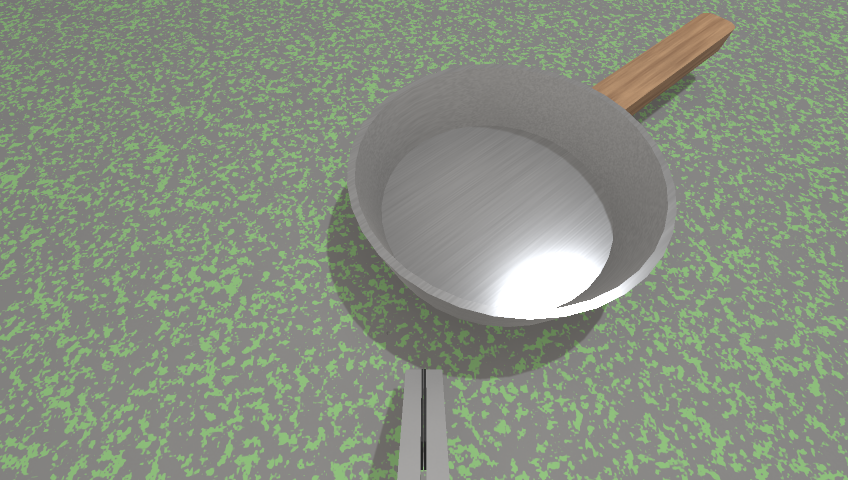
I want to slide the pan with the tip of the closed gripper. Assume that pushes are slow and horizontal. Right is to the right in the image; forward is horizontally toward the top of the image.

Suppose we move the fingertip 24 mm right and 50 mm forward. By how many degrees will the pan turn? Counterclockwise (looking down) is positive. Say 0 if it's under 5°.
0

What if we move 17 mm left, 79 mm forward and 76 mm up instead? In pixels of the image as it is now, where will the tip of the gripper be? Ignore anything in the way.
[372, 89]

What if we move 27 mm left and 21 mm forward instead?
[361, 329]
